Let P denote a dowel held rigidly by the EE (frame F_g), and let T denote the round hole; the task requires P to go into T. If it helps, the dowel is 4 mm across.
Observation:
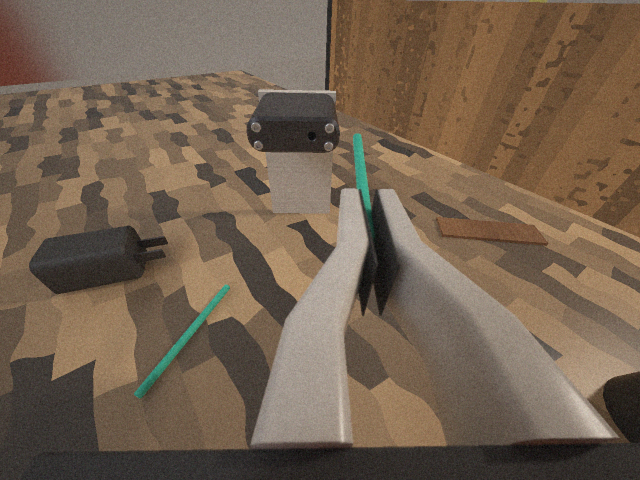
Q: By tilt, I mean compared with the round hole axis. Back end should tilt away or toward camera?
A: toward
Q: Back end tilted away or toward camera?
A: away
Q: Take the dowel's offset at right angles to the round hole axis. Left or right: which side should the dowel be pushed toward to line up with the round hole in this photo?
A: left
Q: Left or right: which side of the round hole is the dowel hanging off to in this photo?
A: right
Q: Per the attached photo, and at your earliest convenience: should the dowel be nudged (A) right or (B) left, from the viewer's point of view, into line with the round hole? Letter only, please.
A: B
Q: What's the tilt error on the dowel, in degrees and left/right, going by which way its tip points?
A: 4° right
